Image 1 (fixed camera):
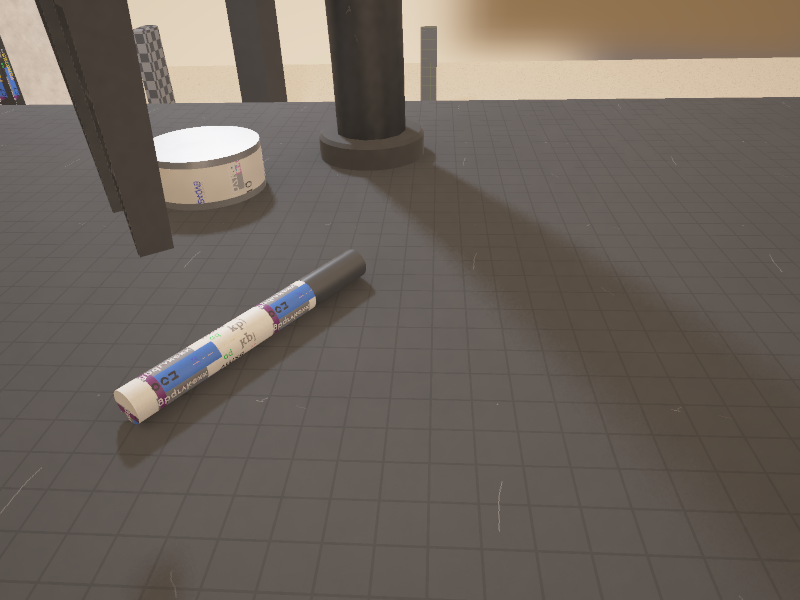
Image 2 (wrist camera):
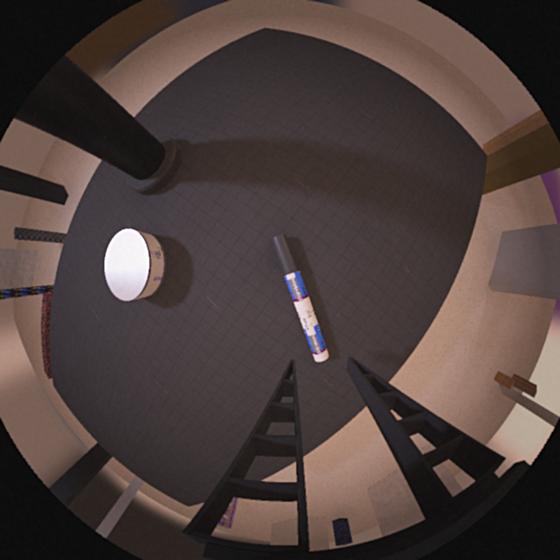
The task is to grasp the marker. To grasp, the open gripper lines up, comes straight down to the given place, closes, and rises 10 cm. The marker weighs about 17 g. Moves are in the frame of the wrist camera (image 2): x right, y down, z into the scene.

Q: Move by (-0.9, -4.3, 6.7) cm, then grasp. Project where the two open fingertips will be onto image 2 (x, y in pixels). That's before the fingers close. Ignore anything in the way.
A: (282, 300) and (320, 299)

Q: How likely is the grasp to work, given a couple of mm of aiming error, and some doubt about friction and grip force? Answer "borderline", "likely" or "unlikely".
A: likely

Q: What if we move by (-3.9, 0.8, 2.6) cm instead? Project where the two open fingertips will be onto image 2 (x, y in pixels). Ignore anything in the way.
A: (248, 360) and (294, 361)

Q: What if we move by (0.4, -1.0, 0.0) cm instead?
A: (300, 353) and (353, 351)

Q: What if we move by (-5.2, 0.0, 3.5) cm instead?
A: (236, 349) and (280, 350)

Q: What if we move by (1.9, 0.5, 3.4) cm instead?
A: (312, 355) and (354, 352)
